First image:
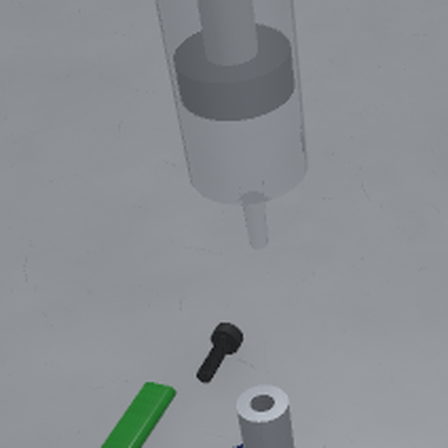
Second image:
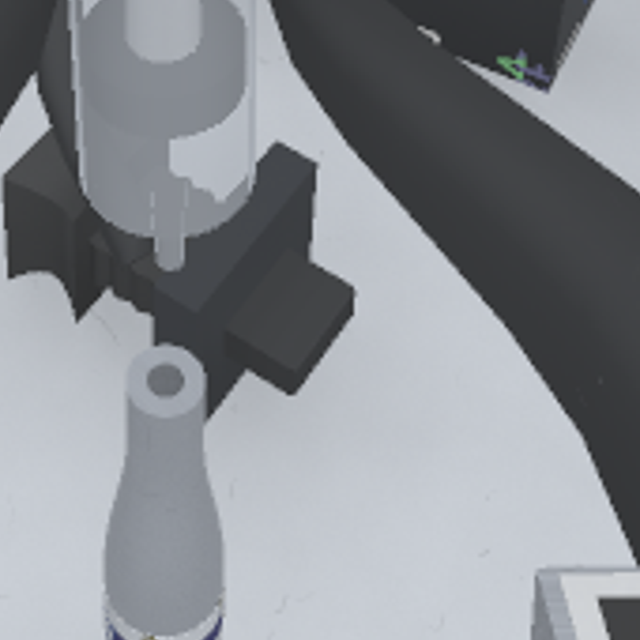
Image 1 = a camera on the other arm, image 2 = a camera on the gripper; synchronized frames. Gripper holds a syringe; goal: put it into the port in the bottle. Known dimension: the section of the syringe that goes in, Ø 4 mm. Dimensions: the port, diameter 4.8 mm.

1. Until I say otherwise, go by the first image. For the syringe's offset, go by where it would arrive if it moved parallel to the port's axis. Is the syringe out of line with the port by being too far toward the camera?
No

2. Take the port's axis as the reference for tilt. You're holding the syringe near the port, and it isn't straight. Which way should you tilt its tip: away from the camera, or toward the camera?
toward

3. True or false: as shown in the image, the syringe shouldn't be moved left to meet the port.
False

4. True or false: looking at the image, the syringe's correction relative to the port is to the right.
False
